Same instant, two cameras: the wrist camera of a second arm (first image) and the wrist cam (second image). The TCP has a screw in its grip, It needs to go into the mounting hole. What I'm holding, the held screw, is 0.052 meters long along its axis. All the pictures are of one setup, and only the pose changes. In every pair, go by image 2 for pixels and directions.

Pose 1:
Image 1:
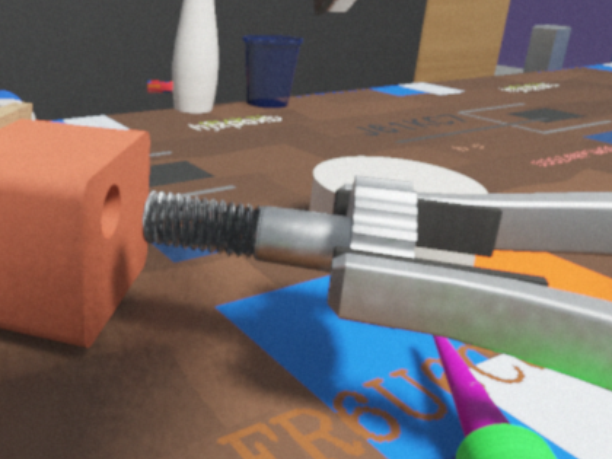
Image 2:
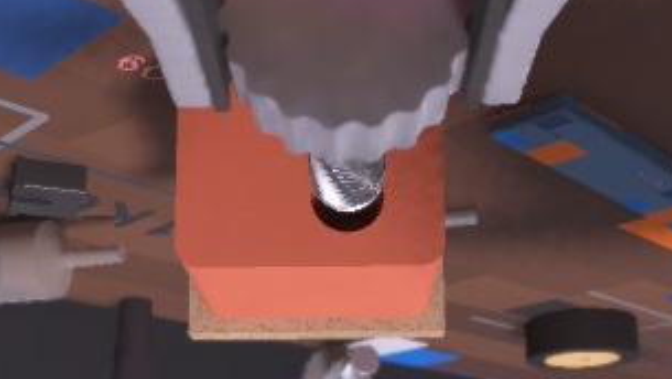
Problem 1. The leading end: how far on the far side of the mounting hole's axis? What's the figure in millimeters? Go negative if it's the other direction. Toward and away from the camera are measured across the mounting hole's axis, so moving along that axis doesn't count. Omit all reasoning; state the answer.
0
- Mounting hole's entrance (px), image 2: (347, 197)
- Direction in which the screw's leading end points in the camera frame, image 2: [0.01, 0.19, 0.98]

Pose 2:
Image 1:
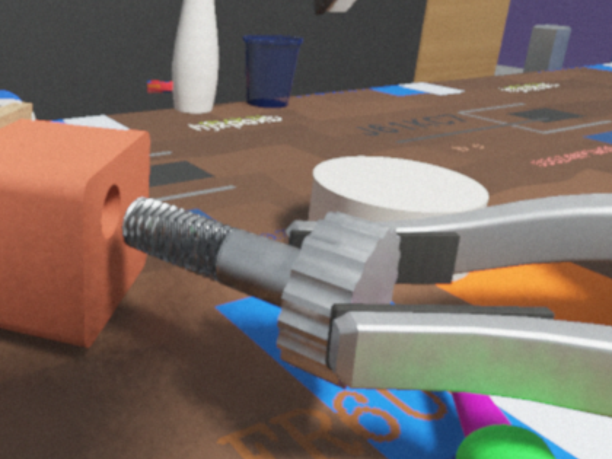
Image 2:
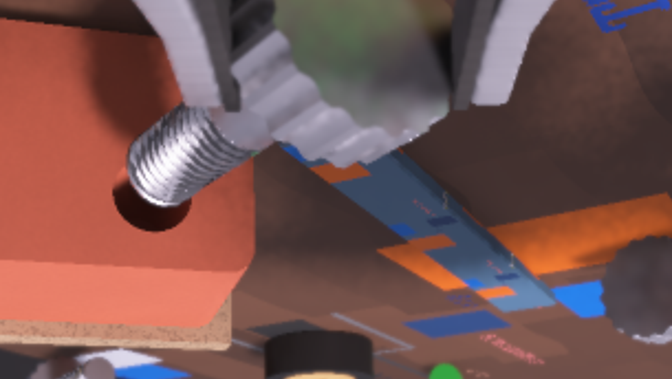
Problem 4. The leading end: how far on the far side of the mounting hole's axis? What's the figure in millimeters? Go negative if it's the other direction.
2
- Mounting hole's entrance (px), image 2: (152, 194)
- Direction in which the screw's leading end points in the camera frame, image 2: [-0.61, 0.20, 0.77]

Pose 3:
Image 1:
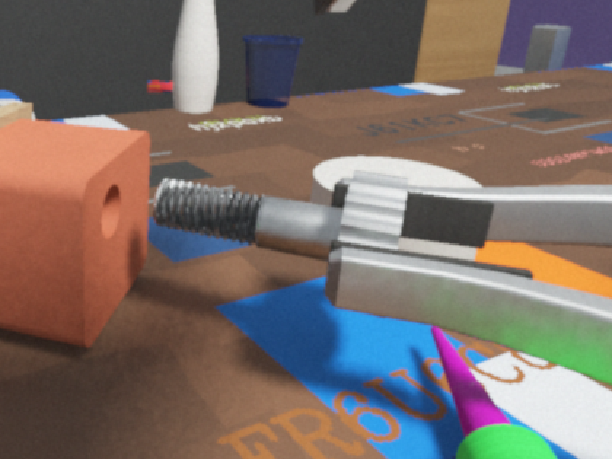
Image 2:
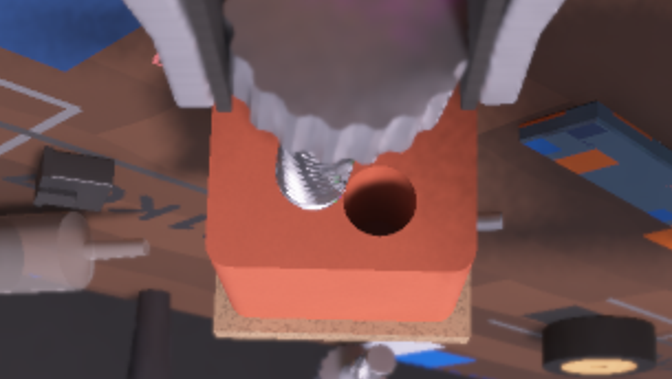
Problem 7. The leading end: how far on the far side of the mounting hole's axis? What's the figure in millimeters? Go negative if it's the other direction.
1
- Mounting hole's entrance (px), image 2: (379, 201)
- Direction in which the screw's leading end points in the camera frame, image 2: [-0.12, 0.18, 0.98]

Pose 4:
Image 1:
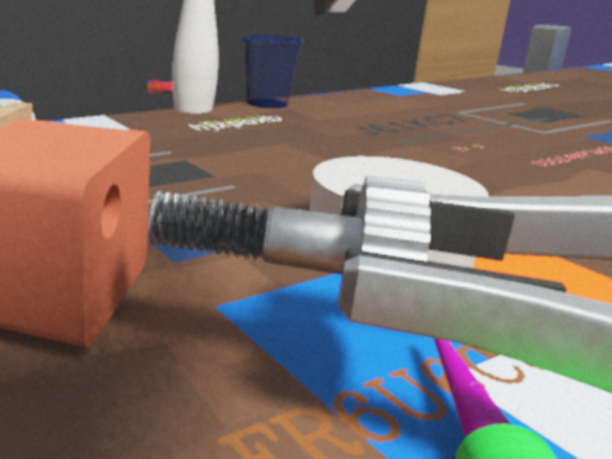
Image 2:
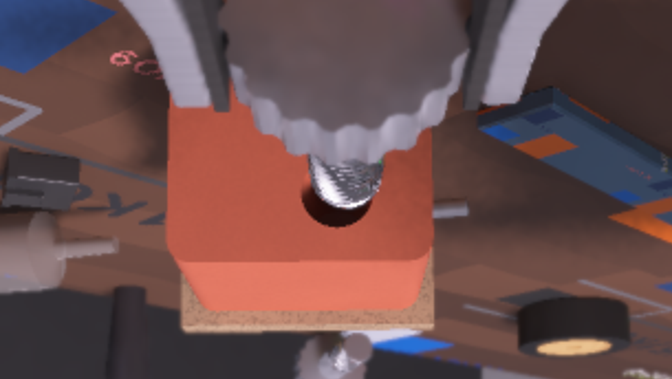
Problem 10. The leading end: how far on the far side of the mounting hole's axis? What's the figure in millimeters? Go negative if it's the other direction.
-1
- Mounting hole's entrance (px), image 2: (337, 192)
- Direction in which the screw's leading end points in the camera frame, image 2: [0.00, 0.17, 0.99]
